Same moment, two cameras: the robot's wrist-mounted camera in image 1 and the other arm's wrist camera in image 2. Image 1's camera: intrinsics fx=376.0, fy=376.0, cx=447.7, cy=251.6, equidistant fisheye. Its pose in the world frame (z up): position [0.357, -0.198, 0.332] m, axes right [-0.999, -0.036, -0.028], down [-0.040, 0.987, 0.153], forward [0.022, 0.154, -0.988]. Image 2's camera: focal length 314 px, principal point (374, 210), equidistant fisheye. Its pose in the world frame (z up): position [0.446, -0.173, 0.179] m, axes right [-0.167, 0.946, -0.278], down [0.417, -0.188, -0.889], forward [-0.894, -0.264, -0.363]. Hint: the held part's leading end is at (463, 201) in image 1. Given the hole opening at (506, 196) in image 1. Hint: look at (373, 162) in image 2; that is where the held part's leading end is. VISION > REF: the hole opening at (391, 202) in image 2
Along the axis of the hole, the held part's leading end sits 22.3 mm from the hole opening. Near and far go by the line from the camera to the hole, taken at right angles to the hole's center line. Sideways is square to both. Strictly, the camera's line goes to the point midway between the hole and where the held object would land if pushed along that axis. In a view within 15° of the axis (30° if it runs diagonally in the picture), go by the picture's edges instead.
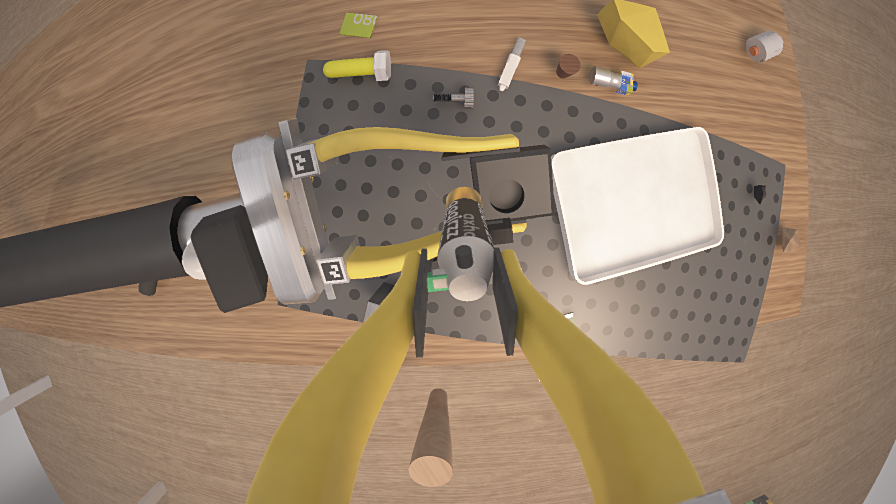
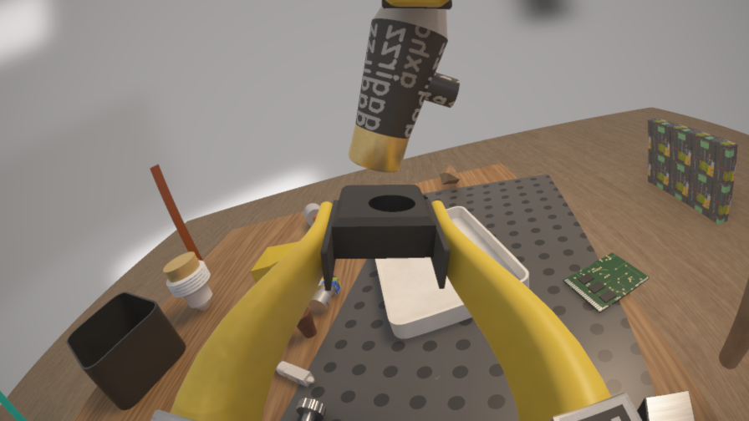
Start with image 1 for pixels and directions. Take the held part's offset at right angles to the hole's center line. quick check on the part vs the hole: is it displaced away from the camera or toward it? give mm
toward the camera, 11.8 mm
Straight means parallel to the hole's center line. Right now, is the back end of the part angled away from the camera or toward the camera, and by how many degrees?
Away from the camera, 14 degrees
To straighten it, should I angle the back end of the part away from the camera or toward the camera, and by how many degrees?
Toward the camera, 14 degrees
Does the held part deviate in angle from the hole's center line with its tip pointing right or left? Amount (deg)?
right, 6°
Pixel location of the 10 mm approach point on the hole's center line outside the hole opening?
(509, 201)
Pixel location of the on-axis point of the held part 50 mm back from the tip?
(467, 275)
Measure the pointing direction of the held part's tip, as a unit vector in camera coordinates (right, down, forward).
[0.01, -0.63, 0.77]
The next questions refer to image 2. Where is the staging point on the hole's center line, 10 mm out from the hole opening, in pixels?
(392, 179)
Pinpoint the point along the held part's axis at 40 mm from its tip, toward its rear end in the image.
(408, 35)
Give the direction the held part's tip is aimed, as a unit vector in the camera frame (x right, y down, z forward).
[-0.25, 0.88, 0.41]
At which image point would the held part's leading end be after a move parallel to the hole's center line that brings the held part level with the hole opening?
(374, 228)
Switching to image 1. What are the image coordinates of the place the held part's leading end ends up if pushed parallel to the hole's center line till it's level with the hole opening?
(461, 189)
